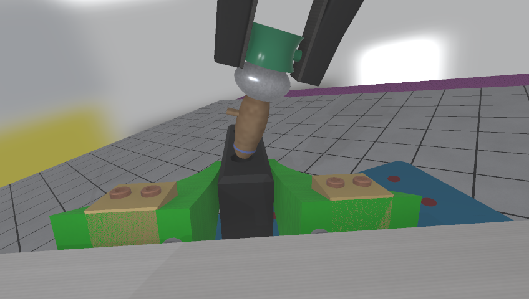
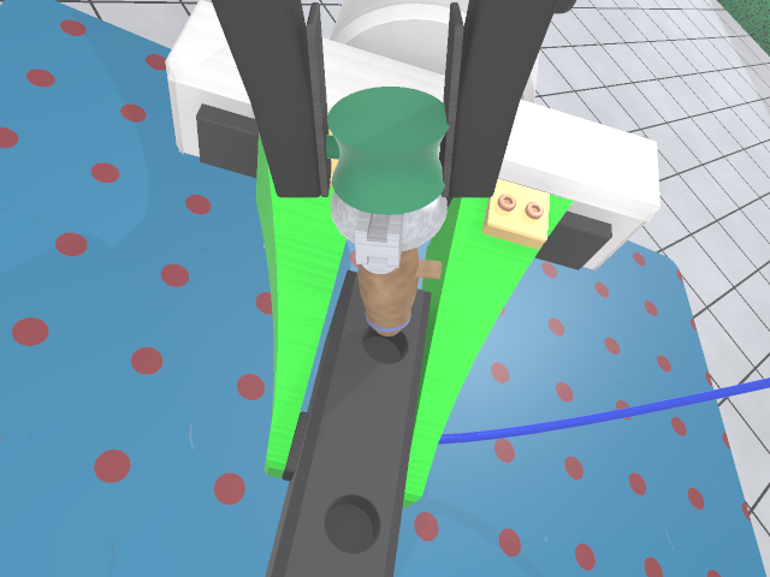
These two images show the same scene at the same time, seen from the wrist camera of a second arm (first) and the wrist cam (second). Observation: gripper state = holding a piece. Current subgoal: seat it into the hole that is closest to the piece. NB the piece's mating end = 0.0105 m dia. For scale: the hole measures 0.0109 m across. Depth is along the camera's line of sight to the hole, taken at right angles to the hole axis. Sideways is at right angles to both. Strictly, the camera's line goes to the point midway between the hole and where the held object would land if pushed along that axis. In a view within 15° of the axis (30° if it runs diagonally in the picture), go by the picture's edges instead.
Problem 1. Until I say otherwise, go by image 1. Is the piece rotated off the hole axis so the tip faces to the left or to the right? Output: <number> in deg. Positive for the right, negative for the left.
-15
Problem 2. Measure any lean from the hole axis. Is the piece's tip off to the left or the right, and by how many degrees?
The left, 15°
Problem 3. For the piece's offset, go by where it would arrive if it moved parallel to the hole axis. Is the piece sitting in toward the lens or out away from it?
in
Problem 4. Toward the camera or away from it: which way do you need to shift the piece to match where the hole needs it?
Away
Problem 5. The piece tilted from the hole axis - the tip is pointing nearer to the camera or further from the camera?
Further
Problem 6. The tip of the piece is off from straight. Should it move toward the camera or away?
toward
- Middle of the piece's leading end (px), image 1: (242, 155)
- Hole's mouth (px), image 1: (241, 157)
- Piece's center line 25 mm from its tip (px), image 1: (255, 105)
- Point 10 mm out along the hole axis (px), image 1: (241, 137)
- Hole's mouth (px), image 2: (385, 342)
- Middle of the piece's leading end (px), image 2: (388, 326)
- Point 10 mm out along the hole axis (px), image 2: (396, 320)
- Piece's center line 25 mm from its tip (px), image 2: (388, 247)
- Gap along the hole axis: 2.5 mm
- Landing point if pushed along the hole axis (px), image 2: (385, 331)
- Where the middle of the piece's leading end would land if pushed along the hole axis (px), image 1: (242, 159)
